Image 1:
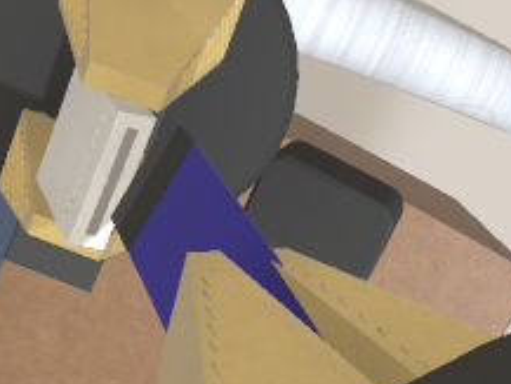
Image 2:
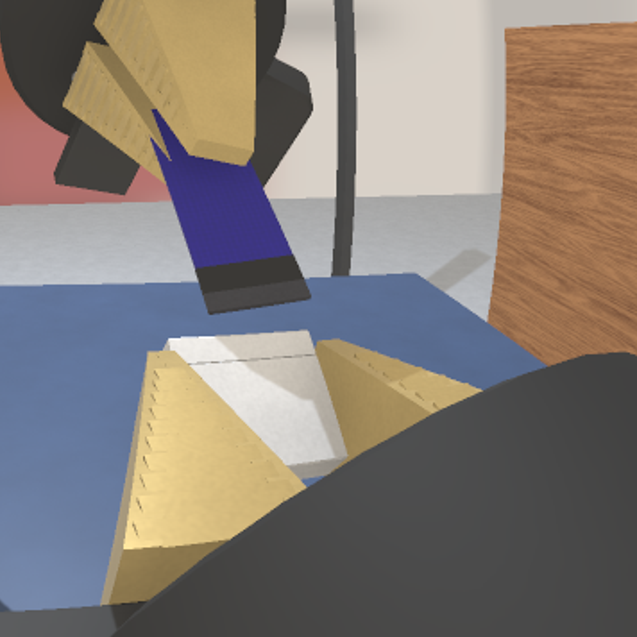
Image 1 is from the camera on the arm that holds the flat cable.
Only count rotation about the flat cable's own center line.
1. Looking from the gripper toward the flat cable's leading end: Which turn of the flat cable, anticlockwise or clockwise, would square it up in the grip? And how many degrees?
21° anticlockwise
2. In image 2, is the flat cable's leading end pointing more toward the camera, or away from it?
toward
